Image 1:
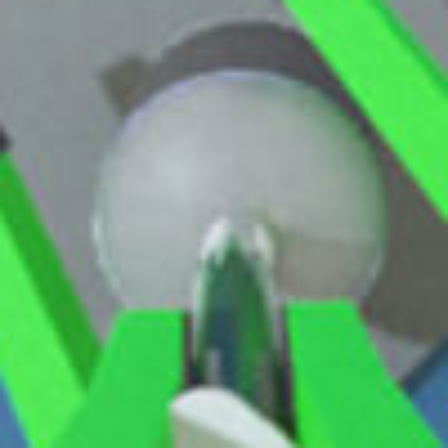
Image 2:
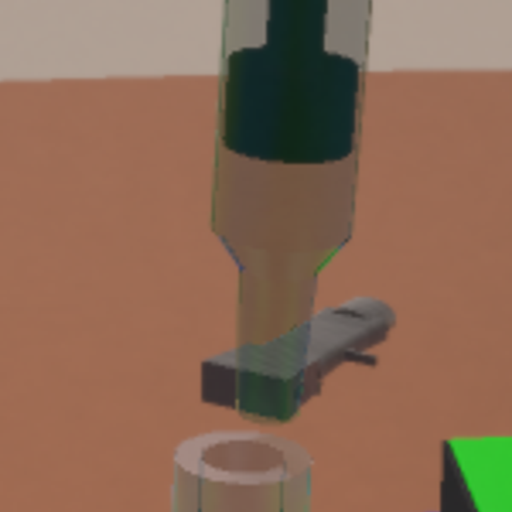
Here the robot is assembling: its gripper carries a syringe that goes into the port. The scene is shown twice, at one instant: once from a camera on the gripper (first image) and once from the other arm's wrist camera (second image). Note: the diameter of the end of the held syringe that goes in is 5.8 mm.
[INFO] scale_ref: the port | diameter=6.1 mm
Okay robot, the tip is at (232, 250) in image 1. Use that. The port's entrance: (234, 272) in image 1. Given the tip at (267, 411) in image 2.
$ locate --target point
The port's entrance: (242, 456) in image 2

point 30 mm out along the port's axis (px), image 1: (226, 344)
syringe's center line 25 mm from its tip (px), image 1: (235, 313)
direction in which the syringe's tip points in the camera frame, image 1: [-0.03, -0.29, 0.96]
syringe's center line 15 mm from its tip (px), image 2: (282, 219)
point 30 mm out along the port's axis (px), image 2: (259, 46)
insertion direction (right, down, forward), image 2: [-0.03, 0.95, 0.33]
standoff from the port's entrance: 0.2 cm
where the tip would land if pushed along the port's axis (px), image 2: (266, 438)
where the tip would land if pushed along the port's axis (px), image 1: (233, 245)
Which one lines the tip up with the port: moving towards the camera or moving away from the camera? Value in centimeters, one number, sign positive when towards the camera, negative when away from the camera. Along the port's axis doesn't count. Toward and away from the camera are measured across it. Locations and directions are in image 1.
-0.4
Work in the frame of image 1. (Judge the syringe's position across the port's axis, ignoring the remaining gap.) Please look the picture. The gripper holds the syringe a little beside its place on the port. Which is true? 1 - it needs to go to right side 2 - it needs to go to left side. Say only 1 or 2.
1
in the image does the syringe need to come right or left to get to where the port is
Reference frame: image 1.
right
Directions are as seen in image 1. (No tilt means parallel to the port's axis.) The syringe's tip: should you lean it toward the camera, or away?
away
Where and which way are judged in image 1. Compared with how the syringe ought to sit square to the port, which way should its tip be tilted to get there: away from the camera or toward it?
Away from the camera
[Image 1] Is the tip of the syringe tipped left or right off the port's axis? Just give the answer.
left
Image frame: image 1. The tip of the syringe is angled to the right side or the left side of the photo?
It is angled to the left side.
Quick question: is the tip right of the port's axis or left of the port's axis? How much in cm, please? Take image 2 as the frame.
0.2 cm right
